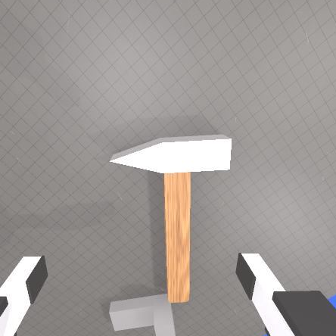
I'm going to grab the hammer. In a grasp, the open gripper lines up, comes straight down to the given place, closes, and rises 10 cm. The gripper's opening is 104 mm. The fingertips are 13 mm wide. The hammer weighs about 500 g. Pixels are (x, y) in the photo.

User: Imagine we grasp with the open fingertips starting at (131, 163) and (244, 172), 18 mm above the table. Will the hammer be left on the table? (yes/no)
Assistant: yes
